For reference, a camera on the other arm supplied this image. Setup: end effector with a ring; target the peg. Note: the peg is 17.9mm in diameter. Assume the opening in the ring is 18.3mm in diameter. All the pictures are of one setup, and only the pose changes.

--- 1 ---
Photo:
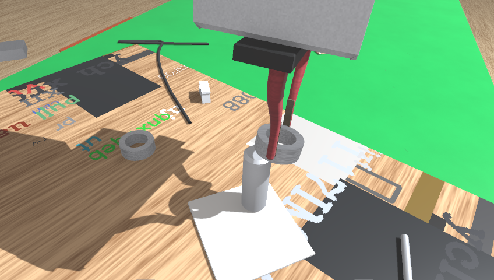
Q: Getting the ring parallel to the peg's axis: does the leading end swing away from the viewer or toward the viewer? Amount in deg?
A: Away, 7 degrees

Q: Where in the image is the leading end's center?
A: (276, 150)

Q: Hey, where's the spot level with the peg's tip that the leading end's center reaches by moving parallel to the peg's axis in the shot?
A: (276, 155)

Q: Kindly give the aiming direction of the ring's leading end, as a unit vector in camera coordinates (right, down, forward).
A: [-0.19, 0.82, 0.54]

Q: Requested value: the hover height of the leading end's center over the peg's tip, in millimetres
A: 4.5 mm

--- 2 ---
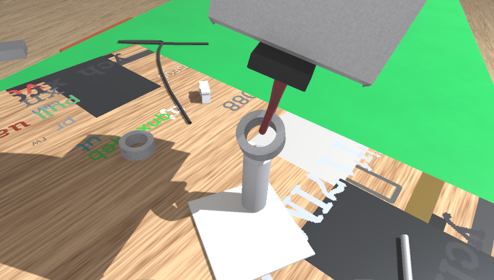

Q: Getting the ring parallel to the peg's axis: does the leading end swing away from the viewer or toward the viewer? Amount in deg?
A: Toward, 29 degrees

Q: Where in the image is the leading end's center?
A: (261, 138)

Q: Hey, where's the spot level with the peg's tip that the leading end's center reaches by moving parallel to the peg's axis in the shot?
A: (260, 152)

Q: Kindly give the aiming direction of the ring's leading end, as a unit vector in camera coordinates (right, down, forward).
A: [0.14, 0.38, 0.92]

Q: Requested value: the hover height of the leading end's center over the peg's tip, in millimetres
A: 11.2 mm

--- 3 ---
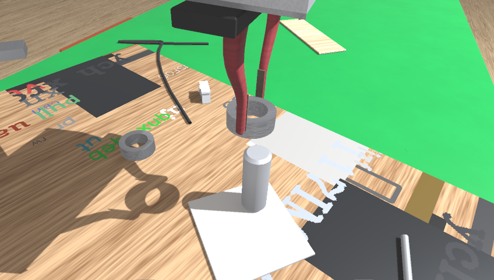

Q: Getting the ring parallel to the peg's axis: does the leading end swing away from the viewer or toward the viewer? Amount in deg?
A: Away, 2 degrees

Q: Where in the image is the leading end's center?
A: (250, 124)

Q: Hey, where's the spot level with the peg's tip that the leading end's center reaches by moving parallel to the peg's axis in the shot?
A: (248, 150)

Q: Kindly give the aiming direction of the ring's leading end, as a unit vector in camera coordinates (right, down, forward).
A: [-0.06, 0.78, 0.62]

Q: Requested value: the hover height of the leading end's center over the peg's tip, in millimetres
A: 20.4 mm

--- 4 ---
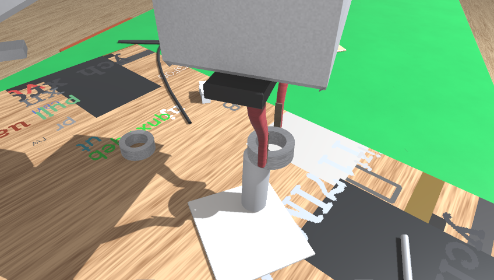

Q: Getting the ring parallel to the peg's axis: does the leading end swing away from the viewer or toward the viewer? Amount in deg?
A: 0 degrees

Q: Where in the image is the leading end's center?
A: (270, 153)

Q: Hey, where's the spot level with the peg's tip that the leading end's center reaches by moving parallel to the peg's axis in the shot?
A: (270, 155)

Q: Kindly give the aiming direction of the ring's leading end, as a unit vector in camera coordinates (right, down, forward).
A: [0.03, 0.77, 0.64]

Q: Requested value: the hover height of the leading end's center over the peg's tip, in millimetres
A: 1.0 mm

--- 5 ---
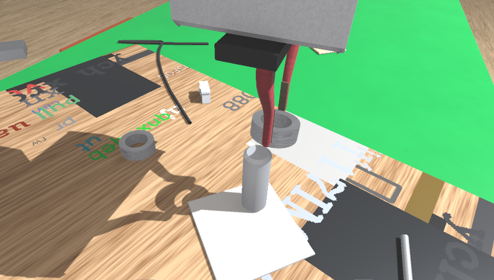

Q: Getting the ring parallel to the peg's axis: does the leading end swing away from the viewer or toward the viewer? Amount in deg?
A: Away, 8 degrees

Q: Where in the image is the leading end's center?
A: (273, 135)

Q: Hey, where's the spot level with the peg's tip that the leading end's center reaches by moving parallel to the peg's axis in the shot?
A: (271, 151)

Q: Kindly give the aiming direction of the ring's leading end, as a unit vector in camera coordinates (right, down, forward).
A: [-0.11, 0.84, 0.53]

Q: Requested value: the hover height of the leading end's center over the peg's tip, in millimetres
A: 13.0 mm

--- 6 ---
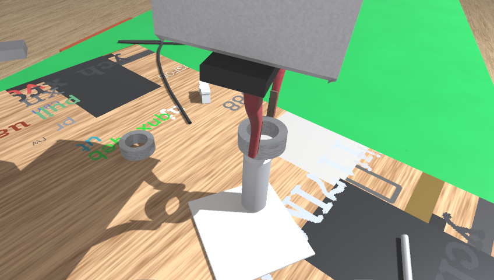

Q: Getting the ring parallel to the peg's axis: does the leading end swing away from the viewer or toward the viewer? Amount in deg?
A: Away, 1 degree

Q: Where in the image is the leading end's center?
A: (261, 144)

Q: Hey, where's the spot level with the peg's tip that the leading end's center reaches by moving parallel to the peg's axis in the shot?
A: (260, 158)

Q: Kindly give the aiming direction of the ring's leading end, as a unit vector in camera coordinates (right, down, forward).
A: [-0.02, 0.79, 0.62]

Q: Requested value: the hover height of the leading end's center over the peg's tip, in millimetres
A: 11.2 mm

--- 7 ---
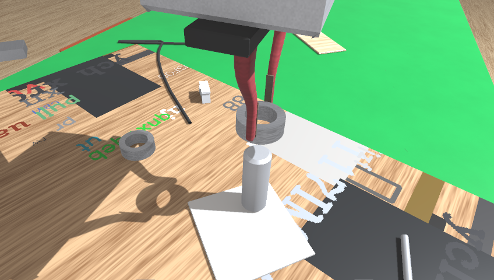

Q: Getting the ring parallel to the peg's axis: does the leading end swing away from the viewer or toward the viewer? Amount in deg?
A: 0 degrees

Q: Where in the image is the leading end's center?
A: (259, 129)

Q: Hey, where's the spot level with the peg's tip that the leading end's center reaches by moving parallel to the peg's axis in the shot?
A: (257, 152)

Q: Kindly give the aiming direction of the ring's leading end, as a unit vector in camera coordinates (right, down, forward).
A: [-0.04, 0.77, 0.64]

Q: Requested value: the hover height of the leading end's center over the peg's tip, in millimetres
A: 17.9 mm

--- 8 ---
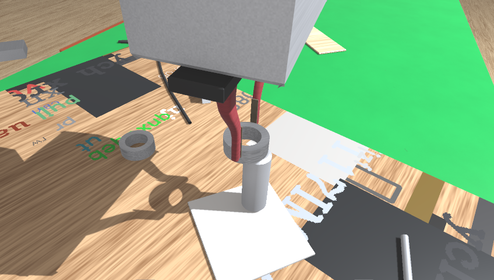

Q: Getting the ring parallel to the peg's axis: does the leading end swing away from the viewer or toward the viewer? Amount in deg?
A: 0 degrees

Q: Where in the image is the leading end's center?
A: (245, 148)

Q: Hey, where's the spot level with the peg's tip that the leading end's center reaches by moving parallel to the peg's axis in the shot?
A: (245, 148)

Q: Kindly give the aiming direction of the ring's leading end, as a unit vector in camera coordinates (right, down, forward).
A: [-0.04, 0.77, 0.64]

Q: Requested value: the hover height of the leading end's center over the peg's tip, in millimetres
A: 0.2 mm
